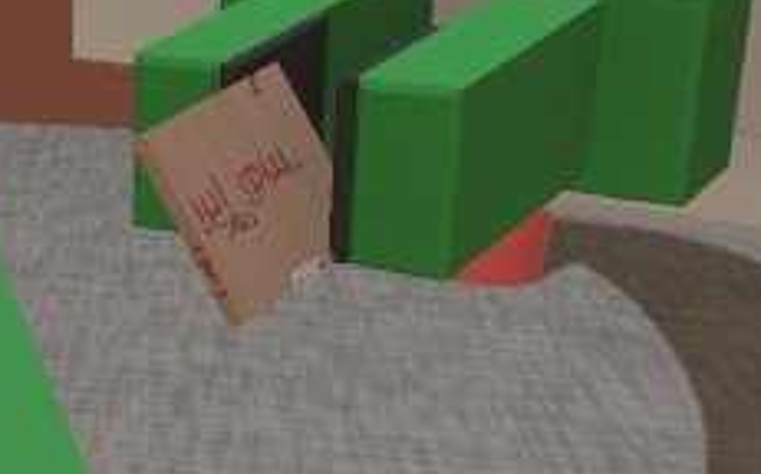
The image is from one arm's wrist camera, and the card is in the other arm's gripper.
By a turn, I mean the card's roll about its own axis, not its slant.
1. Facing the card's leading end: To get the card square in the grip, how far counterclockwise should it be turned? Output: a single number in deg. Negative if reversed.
-31.8
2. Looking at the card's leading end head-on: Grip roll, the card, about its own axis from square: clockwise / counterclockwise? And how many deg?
31.8° counterclockwise
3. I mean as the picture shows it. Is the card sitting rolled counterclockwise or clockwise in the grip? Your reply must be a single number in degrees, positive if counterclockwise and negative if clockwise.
+31.8
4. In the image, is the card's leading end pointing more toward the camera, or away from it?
Toward
